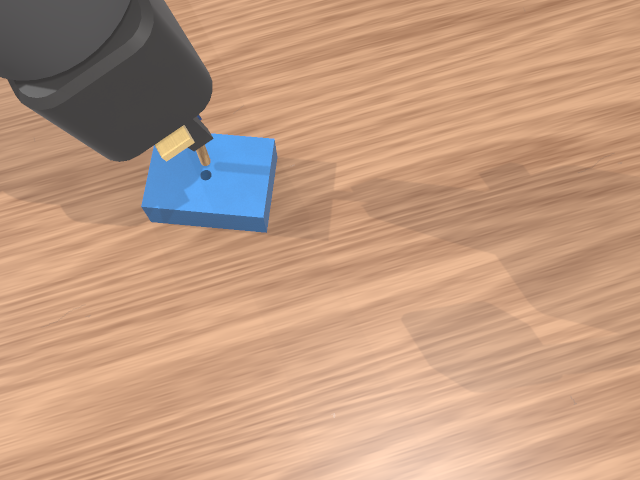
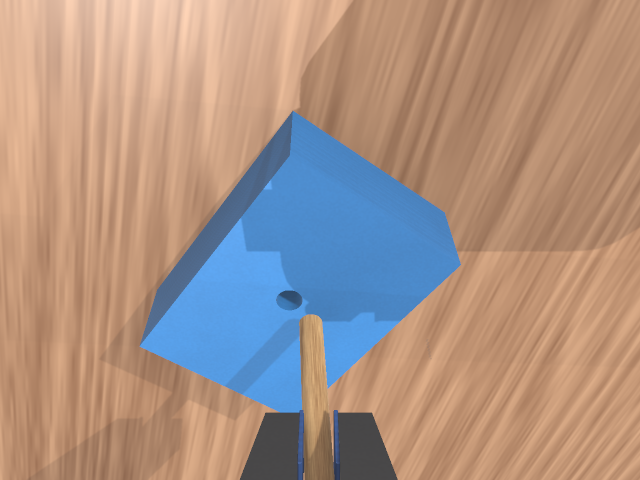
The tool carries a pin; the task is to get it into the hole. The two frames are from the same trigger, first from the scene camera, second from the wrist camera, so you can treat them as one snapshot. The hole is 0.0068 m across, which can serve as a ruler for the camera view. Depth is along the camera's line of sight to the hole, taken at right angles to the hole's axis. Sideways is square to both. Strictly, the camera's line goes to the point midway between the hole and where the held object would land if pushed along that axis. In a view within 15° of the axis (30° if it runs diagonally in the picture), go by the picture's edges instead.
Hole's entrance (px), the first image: [205, 175]
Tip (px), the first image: [205, 161]
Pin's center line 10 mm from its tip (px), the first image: [202, 153]
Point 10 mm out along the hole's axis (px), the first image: [203, 167]
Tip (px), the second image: [310, 323]
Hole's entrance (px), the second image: [289, 300]
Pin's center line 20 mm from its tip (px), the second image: [314, 382]
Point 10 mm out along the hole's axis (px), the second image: [288, 327]
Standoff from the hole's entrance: 0.47 cm
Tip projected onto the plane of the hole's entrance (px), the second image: [310, 310]
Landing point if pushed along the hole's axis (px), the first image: [207, 165]
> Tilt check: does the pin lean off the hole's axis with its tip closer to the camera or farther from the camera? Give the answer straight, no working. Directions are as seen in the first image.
Closer
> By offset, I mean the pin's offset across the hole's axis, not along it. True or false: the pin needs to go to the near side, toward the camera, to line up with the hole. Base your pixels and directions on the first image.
True
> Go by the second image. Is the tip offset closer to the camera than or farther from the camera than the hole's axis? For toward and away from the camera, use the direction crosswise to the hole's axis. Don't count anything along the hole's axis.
Farther
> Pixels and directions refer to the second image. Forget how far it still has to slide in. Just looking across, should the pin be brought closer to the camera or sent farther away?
closer
